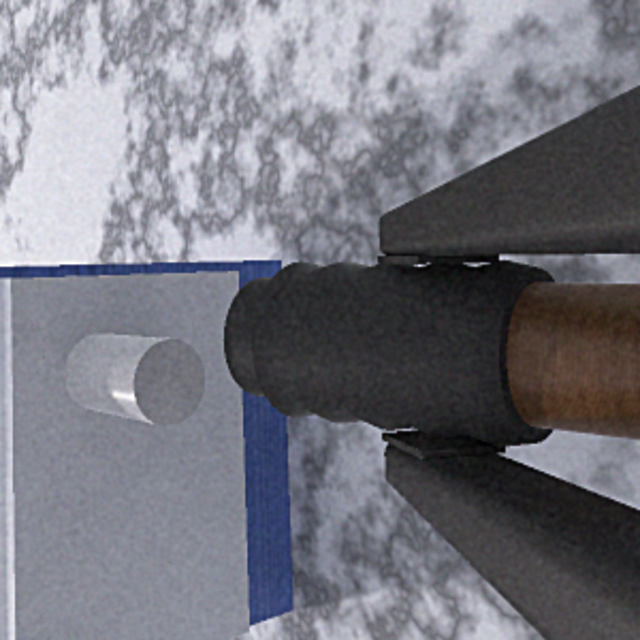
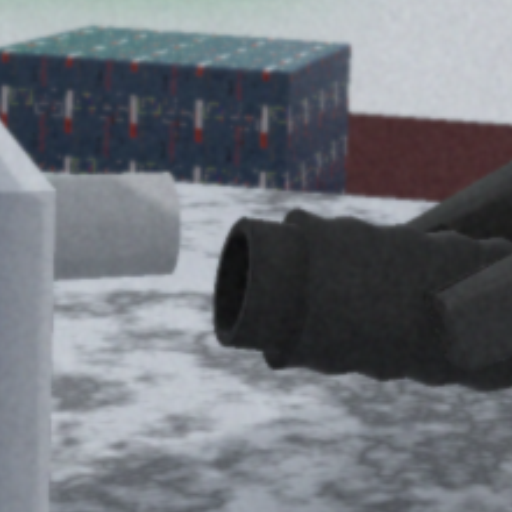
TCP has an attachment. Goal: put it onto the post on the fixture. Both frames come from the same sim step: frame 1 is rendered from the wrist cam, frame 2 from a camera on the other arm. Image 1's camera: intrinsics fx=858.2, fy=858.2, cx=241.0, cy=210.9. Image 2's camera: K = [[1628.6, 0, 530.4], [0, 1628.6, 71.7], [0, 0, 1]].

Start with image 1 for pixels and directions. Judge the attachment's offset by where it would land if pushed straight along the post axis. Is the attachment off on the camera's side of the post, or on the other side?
the other side
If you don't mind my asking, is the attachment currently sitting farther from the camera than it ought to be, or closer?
farther
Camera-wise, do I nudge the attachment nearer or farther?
nearer
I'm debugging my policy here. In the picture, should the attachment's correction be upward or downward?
Downward
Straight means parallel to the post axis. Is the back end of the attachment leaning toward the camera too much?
No
